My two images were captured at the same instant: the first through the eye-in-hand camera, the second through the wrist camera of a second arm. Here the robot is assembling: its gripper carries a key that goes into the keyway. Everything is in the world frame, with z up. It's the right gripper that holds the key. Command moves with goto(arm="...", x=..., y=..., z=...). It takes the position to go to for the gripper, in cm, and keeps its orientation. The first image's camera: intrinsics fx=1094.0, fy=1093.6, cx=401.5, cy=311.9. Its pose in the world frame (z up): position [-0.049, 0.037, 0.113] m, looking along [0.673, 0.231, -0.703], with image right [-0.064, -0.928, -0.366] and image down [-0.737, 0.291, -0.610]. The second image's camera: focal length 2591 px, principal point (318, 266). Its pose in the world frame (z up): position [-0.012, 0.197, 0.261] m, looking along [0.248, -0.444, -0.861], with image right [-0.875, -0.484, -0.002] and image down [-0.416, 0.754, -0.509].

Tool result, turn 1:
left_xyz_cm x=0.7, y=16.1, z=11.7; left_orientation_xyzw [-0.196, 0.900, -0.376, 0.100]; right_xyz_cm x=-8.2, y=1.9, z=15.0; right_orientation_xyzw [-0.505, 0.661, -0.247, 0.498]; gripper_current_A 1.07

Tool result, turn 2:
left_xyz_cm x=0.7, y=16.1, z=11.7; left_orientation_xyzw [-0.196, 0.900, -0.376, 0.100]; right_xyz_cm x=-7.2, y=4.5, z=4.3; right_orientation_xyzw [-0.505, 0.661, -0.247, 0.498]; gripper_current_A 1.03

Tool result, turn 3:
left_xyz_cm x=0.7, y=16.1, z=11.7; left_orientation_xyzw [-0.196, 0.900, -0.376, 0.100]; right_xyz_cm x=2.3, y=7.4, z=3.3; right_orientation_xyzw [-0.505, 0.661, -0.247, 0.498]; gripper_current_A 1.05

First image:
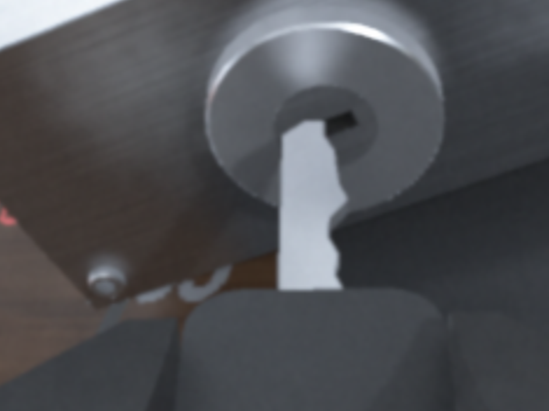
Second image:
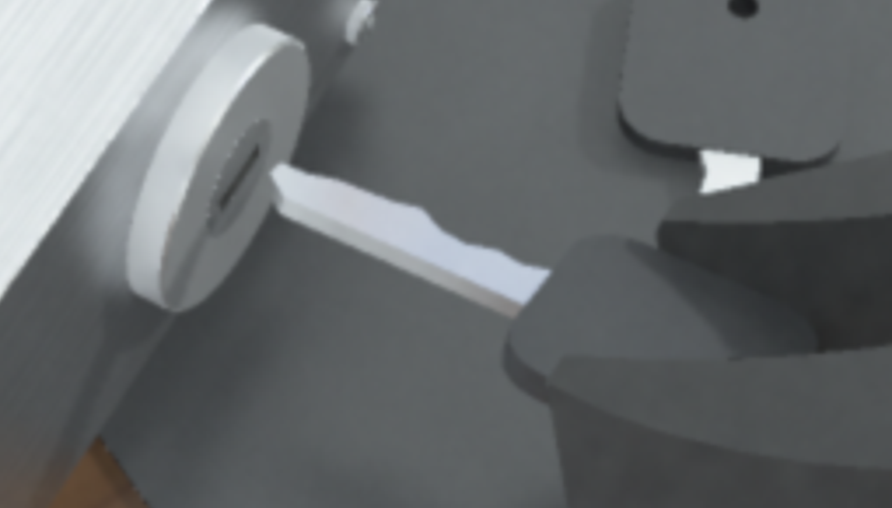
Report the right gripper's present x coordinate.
2.3 cm

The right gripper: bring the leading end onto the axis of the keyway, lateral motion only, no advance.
goto(arm="right", x=2.3, y=7.4, z=2.9)

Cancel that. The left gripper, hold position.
goto(arm="left", x=0.7, y=16.1, z=11.7)
